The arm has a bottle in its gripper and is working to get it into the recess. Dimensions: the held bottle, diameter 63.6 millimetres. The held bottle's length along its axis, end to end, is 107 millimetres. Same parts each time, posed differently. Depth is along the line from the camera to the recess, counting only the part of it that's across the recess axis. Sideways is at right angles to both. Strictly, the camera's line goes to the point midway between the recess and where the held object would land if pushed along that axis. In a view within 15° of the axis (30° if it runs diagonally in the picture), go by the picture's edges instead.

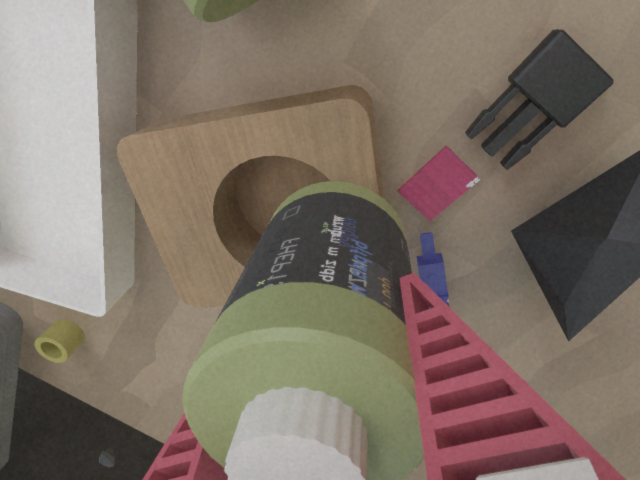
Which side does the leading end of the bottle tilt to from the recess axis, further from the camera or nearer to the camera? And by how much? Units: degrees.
1 degree further

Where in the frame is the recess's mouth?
(280, 224)

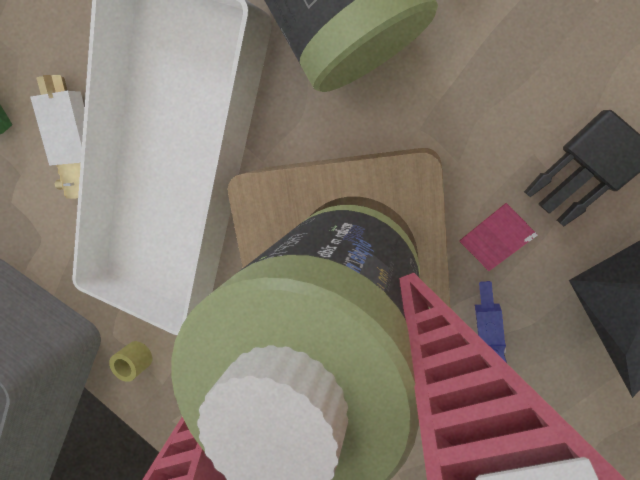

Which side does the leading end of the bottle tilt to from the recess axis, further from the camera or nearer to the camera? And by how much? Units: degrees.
2 degrees further

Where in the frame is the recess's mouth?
(355, 256)

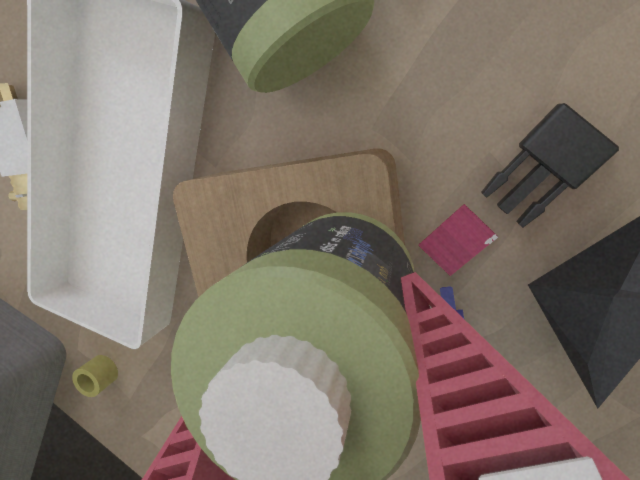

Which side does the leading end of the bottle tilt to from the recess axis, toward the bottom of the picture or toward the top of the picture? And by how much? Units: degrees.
5 degrees down

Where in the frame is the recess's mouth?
(305, 264)

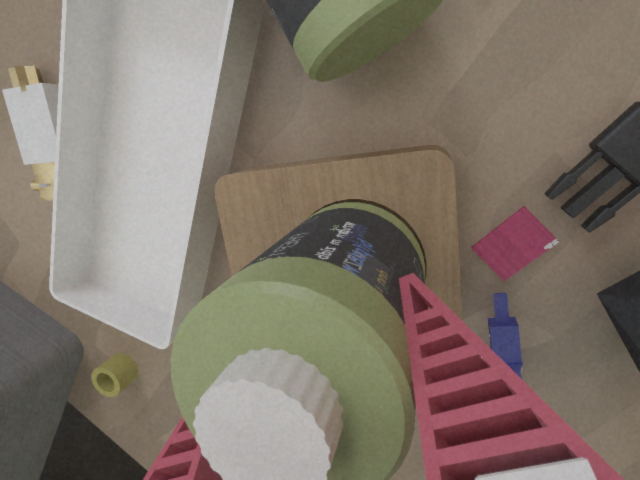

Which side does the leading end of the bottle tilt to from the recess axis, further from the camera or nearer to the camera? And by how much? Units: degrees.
0 degrees

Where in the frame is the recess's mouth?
(355, 266)

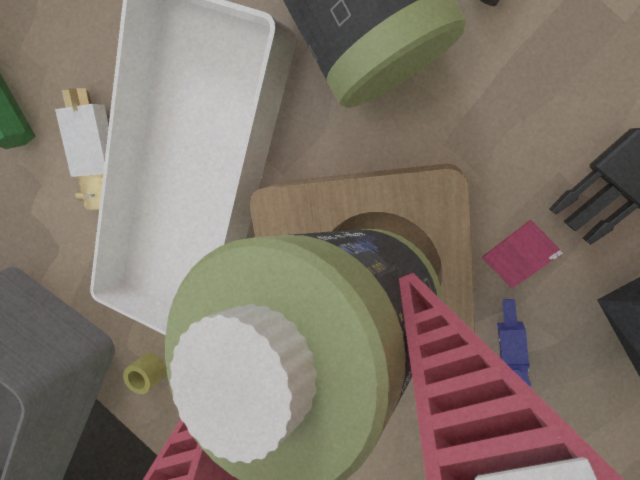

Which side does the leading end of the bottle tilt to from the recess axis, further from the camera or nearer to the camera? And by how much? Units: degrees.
8 degrees further

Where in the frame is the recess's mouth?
(377, 272)
